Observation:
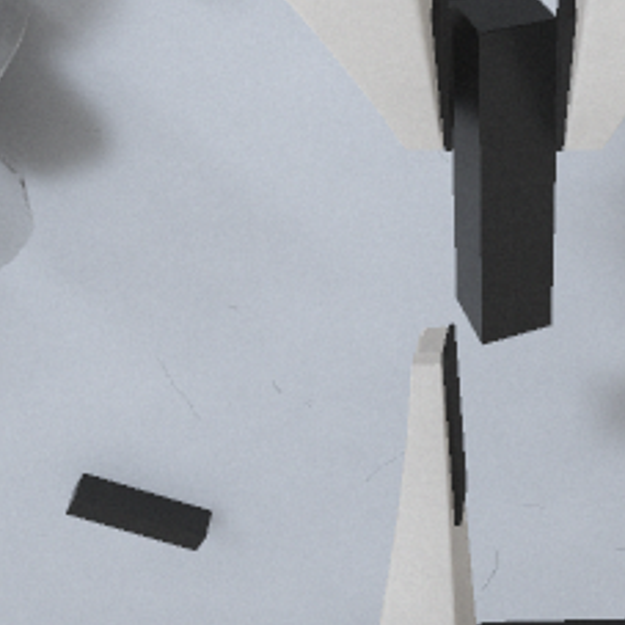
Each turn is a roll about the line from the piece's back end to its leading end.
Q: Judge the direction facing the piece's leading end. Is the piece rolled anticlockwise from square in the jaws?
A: No

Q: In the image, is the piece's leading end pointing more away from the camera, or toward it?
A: Away
